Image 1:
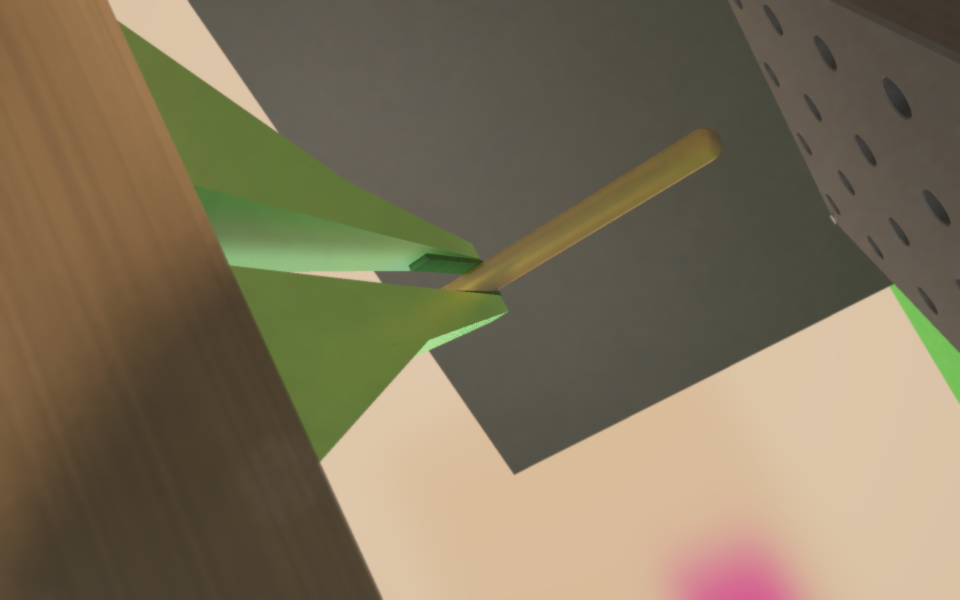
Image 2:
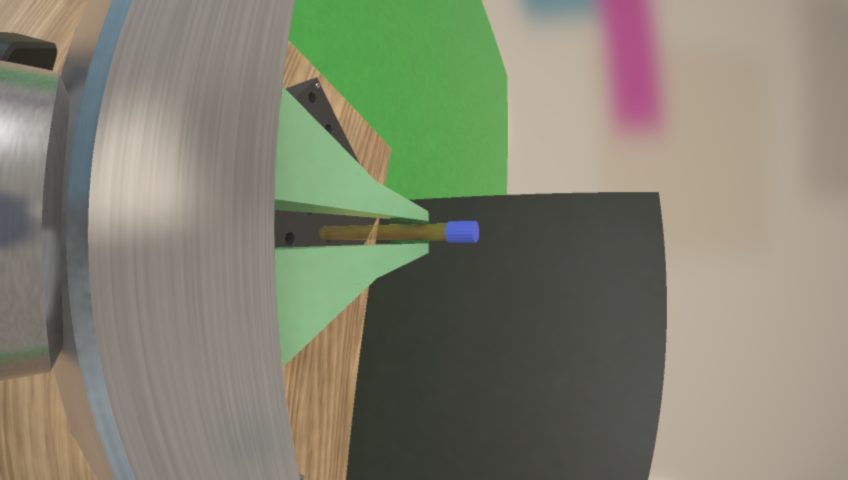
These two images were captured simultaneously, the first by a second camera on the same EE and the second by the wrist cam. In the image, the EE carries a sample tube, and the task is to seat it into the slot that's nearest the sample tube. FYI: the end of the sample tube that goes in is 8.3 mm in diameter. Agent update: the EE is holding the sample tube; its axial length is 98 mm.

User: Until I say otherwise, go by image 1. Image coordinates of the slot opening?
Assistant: [824, 53]
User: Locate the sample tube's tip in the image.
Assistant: [719, 136]
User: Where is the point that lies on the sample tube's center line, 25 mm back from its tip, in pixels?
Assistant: [626, 192]
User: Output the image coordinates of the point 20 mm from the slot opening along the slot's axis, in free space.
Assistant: [742, 106]
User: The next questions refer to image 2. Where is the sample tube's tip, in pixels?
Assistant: [320, 233]
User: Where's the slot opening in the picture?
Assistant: [290, 239]
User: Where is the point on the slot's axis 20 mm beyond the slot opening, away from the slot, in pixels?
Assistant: [311, 238]
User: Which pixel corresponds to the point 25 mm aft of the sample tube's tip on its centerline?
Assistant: [352, 232]
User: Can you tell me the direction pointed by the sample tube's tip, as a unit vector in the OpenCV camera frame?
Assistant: [-0.90, 0.00, 0.44]
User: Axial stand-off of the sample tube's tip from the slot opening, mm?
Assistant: 28 mm
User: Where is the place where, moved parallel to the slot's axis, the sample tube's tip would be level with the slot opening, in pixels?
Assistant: [289, 234]
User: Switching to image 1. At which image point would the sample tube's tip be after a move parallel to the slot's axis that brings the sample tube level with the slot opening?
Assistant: [833, 64]
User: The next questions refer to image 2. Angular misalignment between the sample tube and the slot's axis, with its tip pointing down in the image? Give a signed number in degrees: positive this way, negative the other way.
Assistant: -0.4
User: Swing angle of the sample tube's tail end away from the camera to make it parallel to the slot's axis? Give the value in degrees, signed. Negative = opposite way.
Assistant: 2.1
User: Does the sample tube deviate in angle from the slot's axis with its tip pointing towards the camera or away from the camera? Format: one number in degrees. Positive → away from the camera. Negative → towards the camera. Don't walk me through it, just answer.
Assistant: 2.1
